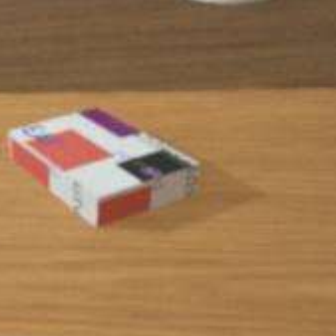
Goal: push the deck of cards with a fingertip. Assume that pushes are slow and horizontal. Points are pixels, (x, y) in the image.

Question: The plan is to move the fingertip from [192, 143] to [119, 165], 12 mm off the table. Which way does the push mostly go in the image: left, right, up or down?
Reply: left

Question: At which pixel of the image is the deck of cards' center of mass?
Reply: [96, 160]

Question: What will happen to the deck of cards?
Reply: It slides, and turns clockwise by about 30° (seen from above).
